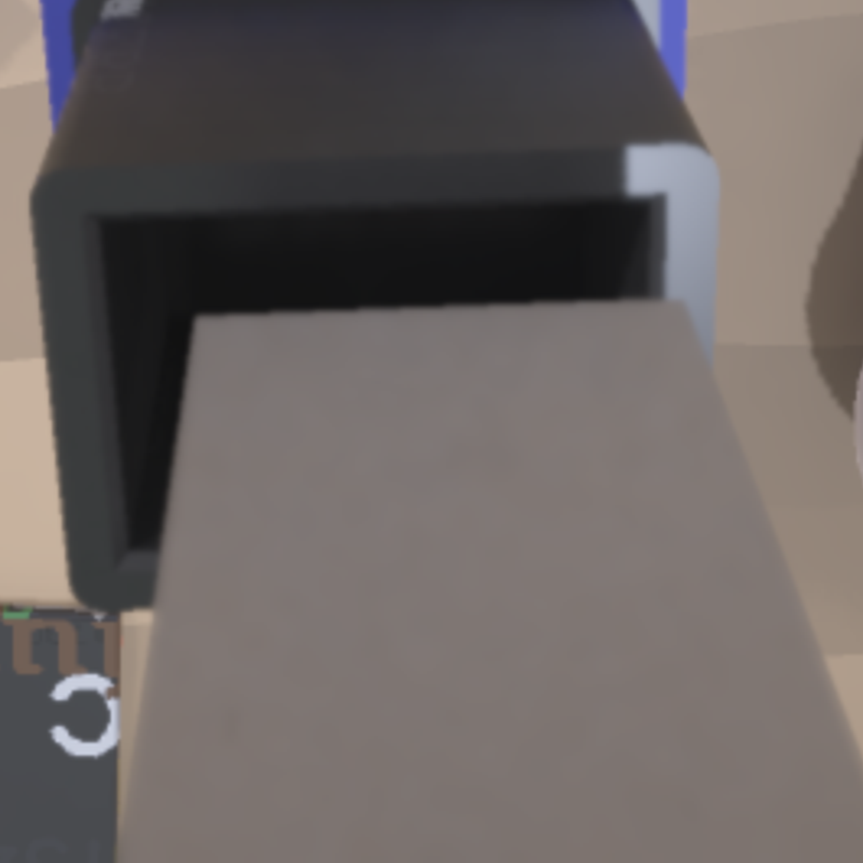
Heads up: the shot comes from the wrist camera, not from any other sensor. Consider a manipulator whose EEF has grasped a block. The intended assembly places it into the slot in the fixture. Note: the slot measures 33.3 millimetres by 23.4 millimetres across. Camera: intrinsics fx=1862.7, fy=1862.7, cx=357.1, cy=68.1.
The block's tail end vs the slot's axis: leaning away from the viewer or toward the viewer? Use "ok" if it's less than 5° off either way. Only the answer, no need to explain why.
ok
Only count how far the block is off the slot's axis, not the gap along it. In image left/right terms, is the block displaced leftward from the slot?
No
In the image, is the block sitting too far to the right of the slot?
Yes
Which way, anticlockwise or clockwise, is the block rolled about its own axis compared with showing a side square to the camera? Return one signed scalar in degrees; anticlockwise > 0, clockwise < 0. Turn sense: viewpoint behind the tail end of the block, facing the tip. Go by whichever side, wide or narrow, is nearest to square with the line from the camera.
-4
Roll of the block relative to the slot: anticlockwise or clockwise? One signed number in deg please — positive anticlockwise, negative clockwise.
0
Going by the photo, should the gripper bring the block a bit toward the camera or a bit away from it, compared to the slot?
A bit away from the camera, 4 mm.
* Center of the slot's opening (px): (381, 389)
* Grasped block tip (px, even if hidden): (442, 435)
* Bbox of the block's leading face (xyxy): [208, 304, 671, 560]
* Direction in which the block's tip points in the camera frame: [-0.01, -0.34, 0.94]
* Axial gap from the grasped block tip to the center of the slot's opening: 12 mm
